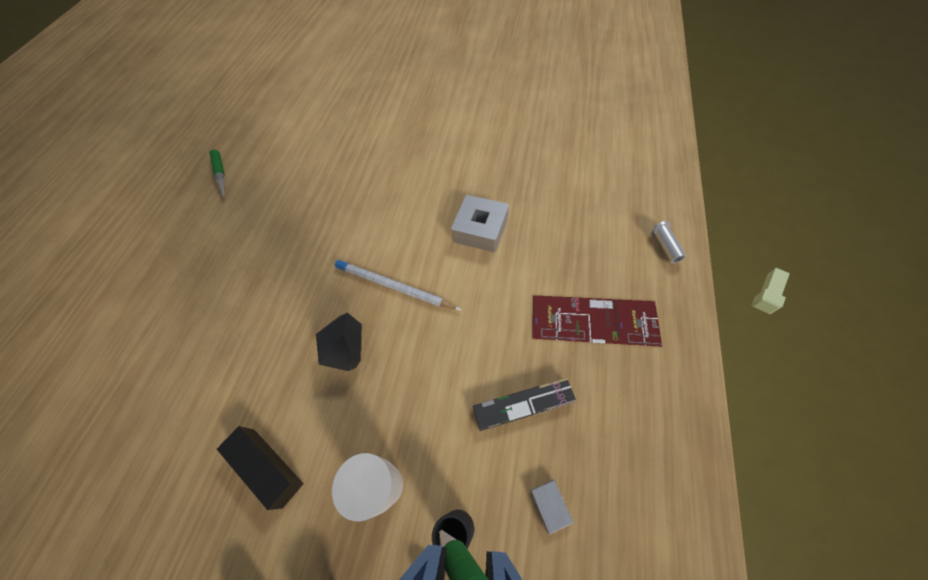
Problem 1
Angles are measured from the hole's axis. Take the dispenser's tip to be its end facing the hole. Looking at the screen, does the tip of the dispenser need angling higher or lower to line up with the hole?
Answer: Lower

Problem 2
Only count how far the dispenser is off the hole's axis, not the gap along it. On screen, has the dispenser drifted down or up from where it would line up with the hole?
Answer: Up

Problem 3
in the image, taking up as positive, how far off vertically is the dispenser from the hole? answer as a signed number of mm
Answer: +4.3 mm

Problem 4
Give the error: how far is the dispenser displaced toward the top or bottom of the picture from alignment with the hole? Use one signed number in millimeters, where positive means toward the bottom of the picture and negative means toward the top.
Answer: -4.3 mm

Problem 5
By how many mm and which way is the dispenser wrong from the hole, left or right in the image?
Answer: 1.2 mm left

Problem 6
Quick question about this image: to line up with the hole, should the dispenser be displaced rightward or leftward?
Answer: It should be displaced rightward.

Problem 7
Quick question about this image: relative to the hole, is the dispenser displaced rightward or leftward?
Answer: It's displaced leftward.

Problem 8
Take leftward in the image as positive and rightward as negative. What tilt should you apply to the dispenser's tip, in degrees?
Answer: -16°

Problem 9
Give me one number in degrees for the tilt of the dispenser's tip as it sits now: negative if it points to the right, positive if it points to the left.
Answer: +16°

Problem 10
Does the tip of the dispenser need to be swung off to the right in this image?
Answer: Yes.
